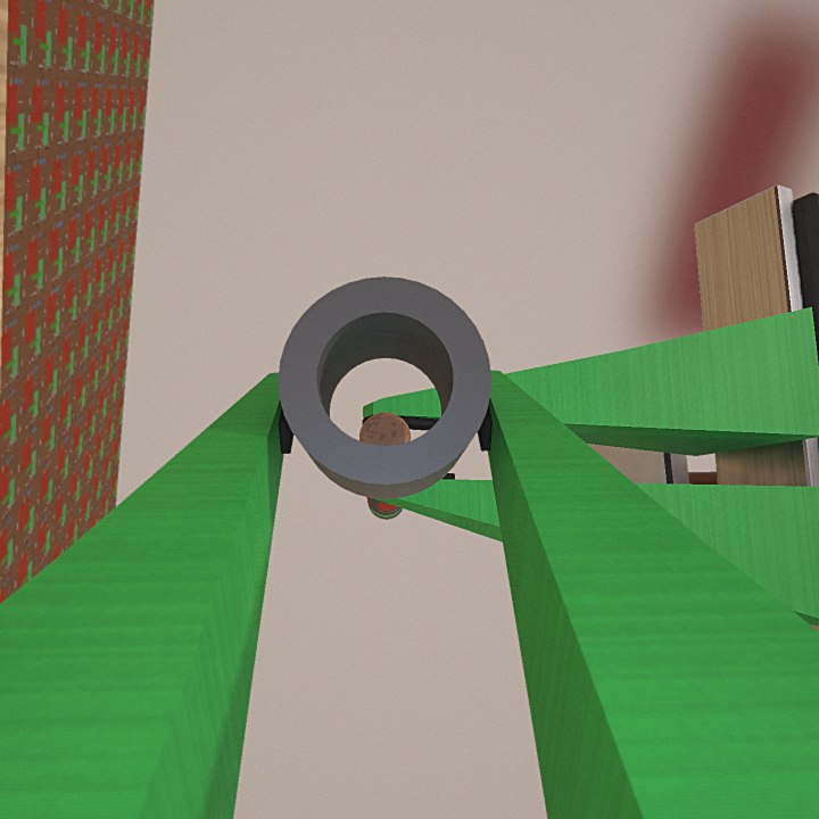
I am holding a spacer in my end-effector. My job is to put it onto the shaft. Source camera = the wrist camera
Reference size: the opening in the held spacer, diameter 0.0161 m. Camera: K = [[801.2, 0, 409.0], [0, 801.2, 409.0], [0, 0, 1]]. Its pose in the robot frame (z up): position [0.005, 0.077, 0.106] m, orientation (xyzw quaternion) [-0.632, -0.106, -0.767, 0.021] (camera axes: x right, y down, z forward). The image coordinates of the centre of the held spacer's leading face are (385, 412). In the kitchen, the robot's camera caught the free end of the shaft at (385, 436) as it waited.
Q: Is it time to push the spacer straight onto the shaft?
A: Yes. It's lined up and straight, so guide it straight on.
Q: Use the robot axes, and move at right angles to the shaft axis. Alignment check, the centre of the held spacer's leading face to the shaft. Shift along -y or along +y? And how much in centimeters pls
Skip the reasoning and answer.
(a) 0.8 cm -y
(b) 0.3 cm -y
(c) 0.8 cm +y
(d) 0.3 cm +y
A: b
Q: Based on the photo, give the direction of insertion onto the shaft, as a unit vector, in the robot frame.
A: [0.98, 0.00, 0.17]
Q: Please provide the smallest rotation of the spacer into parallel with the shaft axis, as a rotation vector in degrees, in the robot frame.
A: [0, 0, 0]
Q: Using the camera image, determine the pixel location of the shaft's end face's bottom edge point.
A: (384, 456)
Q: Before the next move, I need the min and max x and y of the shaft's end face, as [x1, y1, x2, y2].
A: [365, 417, 404, 456]
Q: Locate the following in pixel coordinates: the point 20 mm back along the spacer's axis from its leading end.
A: (385, 381)
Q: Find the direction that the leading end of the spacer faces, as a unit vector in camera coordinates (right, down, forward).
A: [-0.03, 0.19, 0.98]
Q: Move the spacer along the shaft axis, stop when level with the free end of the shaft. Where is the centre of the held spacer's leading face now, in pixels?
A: (385, 420)
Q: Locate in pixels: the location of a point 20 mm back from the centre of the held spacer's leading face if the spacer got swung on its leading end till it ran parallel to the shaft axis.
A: (385, 381)
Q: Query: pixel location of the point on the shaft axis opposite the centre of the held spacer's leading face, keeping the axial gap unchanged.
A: (384, 429)
